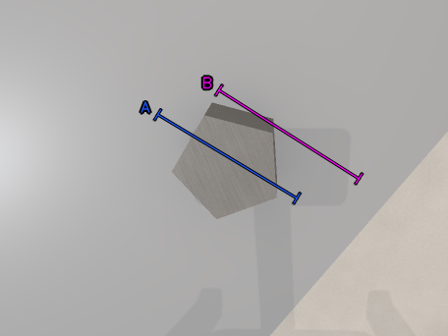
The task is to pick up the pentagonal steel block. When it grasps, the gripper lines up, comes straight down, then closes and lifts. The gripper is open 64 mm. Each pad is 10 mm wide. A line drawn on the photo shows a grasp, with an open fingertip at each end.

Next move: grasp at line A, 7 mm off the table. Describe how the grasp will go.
It's held firmly, and lifts cleanly.
